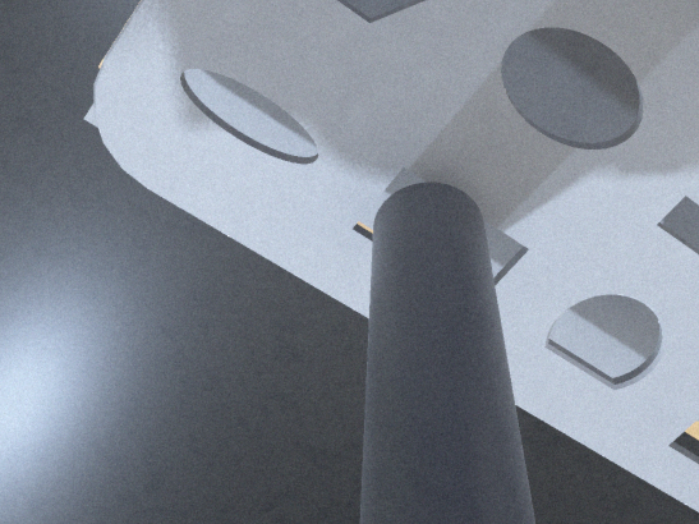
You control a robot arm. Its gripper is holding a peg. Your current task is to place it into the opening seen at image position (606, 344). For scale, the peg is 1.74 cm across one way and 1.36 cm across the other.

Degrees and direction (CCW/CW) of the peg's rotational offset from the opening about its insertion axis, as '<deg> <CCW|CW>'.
39 CCW

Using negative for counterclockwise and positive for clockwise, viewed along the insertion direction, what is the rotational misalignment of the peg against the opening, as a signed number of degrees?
-39°

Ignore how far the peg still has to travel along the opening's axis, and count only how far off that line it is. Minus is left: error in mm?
-24.7 mm

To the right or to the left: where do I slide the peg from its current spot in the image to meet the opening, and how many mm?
To the right, 24.7 mm

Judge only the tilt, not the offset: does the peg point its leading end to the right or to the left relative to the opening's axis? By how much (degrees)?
1 degree left

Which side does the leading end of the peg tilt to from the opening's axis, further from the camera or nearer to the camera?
nearer

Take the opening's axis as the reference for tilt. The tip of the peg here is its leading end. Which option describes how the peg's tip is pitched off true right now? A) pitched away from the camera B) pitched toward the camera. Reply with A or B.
B

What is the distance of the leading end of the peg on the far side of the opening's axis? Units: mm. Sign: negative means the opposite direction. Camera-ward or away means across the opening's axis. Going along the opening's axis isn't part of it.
-29.2

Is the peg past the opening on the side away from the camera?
No

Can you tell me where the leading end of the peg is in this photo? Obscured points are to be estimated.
[428, 228]

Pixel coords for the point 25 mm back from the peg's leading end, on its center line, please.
[435, 335]

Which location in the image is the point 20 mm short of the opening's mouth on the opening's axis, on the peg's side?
[634, 432]

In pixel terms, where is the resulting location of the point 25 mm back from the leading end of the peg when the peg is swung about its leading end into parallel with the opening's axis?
[431, 330]

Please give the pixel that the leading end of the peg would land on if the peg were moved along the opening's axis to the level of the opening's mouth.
[428, 226]
